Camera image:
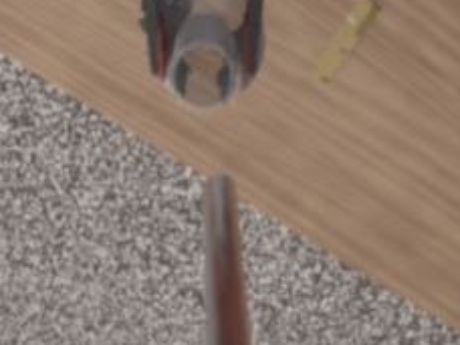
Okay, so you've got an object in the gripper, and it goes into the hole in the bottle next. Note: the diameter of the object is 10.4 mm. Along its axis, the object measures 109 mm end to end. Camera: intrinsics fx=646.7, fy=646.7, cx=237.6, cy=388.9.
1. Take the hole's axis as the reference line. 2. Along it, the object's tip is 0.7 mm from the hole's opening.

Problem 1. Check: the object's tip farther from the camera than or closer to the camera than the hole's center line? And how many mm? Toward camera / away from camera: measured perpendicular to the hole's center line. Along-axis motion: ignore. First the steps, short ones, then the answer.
Tip at (219, 189), hole at (203, 78)
Gap along the axis ≈ 0.7 mm
Pushed straight in, it lands at (219, 188)
Its miss has a component of 109.1 px farther from the camera
Scale that way ≈ 3.49 px/mm
Offset = 109.1 / 3.49 = 31.3 mm
So: Farther, 31.3 mm

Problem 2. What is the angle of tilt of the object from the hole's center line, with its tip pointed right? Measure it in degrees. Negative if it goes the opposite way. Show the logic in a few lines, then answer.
Tip at (219, 189)
50 mm back along its center line: (225, 284)
If it were straight, that would be at (218, 280)
The difference has a component of 7.1 px right
At about 4.06 px/mm, that's 7.1 / 4.06 = 1.7 mm
Its tail end leans asin(1.7 / 50) = 2° that way, so its tip points left
So: -2

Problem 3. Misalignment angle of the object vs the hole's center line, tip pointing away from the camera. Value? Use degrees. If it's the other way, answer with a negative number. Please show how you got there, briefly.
Tip at (219, 189)
50 mm back along its center line: (225, 284)
If it were straight, that would be at (218, 280)
The difference has a component of 3.5 px farther from the camera
At about 3.45 px/mm, that's 3.5 / 3.45 = 1.0 mm
Its tail end leans asin(1.0 / 50) = 1° that way, so its tip points closer to the camera
So: -1
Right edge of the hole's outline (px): (231, 80)
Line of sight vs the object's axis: 27°
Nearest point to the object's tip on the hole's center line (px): (203, 79)
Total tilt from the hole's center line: 2°
